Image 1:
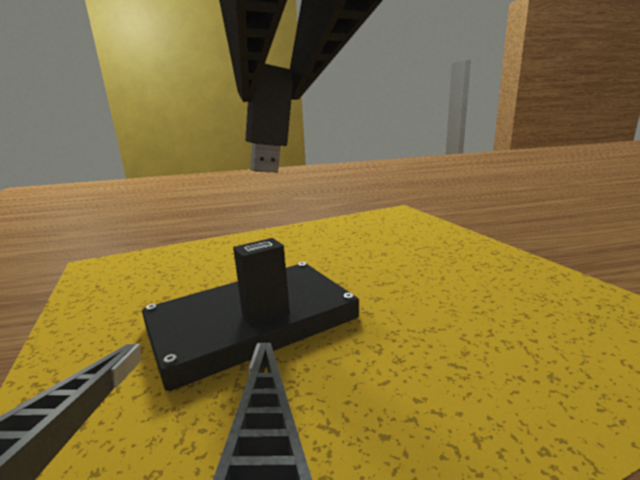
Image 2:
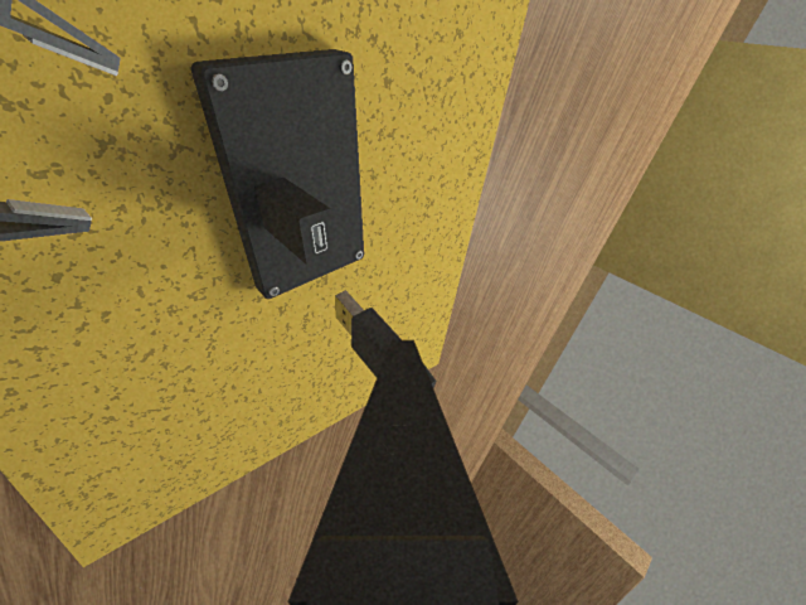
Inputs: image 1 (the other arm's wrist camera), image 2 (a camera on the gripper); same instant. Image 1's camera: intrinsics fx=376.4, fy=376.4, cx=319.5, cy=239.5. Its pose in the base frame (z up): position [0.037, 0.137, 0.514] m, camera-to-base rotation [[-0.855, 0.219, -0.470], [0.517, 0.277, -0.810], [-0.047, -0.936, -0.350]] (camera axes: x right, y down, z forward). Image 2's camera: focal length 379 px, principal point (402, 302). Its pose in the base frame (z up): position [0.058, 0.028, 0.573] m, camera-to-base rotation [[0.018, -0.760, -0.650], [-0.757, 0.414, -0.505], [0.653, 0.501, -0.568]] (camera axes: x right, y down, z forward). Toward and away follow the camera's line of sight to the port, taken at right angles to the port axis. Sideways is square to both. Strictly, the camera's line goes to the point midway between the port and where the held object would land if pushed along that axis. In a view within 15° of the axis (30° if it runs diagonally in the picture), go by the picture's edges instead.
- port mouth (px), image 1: (258, 246)
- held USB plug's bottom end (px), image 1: (264, 171)
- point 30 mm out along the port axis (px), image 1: (252, 189)
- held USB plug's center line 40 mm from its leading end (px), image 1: (271, 75)
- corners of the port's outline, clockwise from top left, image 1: (245, 247), (267, 242), (271, 244), (248, 250)
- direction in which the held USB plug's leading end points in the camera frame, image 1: [-0.12, 0.96, 0.27]
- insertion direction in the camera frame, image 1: [0.05, 0.94, 0.35]
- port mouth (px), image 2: (319, 238)
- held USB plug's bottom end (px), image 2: (340, 303)
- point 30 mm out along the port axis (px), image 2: (361, 270)
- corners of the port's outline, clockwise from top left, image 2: (312, 226), (322, 222), (326, 248), (316, 252)
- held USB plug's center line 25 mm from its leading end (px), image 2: (384, 354)
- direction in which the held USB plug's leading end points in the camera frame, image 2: [-0.63, -0.64, 0.45]
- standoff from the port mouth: 41 mm
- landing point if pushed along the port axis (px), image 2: (283, 252)
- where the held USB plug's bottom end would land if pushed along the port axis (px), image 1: (272, 255)
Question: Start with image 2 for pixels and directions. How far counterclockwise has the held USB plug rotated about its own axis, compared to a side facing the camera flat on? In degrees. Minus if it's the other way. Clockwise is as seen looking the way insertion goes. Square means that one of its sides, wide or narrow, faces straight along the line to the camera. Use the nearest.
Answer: -24
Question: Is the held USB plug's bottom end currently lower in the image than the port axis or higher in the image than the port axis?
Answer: lower
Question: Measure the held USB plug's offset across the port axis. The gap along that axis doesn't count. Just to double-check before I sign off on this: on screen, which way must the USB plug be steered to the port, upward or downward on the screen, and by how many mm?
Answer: Upward, 14 mm
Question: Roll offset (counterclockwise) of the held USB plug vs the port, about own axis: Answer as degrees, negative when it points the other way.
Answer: 1
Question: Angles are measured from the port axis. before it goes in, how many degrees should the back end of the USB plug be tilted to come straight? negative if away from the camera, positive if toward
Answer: +8°
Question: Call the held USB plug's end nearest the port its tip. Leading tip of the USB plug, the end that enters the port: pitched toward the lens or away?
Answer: Toward the lens
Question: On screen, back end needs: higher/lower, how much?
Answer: Higher, 7°
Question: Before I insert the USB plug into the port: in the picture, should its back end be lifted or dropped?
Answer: Lifted
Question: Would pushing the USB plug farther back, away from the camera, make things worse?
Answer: No
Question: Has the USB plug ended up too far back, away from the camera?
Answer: No
